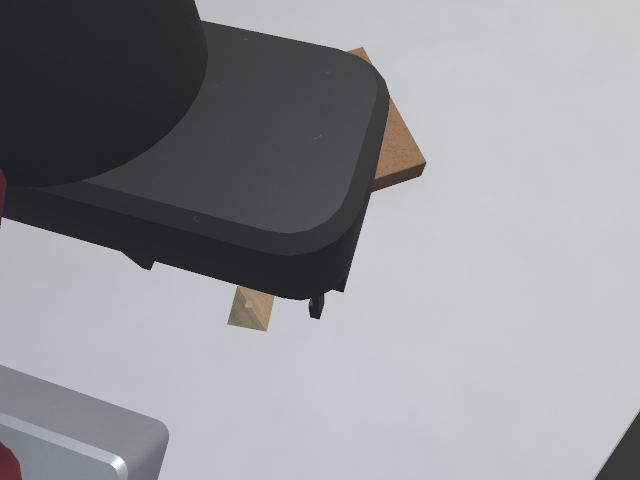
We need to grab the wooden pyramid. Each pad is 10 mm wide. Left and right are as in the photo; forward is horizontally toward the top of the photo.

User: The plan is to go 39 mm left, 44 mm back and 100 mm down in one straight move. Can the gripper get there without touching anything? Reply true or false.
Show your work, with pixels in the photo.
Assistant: Path of the gripper's tip: (231, 285) to (203, 379)
Height above the table: 95 mm to -5 mm
After 110 mm, a finger hits the table at (140, 361).
Answer: false
